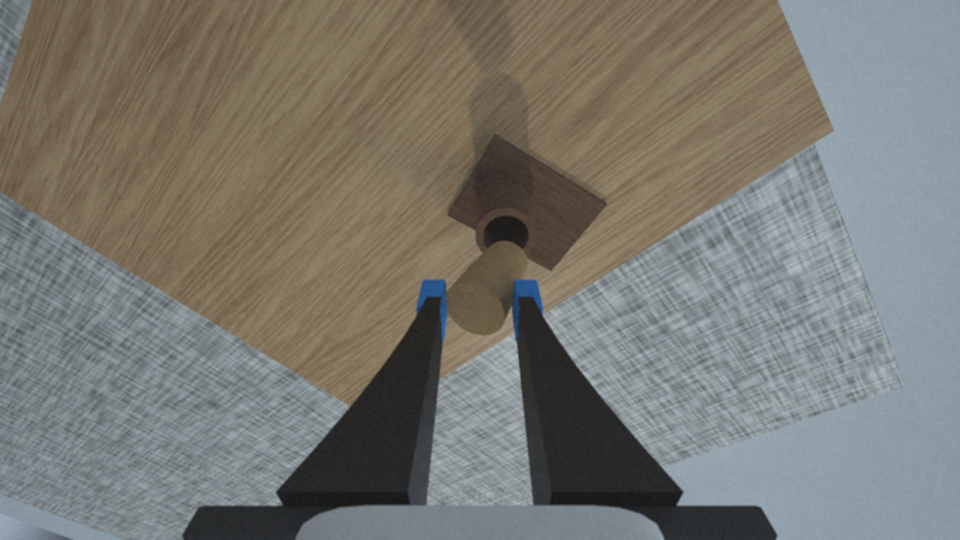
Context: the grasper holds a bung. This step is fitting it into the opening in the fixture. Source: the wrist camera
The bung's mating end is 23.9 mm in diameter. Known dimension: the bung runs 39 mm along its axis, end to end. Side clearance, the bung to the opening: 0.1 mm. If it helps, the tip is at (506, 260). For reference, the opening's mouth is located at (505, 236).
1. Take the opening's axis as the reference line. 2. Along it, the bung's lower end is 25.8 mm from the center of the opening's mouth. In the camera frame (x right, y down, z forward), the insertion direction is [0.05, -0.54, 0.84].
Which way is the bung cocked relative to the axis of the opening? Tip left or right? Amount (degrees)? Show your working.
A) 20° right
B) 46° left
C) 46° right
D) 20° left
Tip at (506, 260)
30 mm back along its center line: (483, 296)
If it were straight, that would be at (507, 299)
The difference has a component of 25.0 px left
At about 2.47 px/mm, that's 25.0 / 2.47 = 10.1 mm
Its back end leans asin(10.1 / 30) = 20° that way, so its tip points right
So: A
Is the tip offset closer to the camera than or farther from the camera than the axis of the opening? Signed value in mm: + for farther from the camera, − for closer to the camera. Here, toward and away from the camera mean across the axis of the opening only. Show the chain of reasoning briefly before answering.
Tip at (506, 260), opening at (505, 236)
Gap along the axis ≈ 25.8 mm
Pushed straight in, it lands at (506, 234)
Its miss has a component of 2.2 px closer to the camera
Scale that way ≈ 1.68 px/mm
Offset = 2.2 / 1.68 = 1.3 mm
So: -1.3
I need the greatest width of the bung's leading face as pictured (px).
43 px
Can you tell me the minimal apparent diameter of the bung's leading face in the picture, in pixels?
35 px
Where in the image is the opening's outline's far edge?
(506, 256)
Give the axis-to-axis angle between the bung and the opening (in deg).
20°
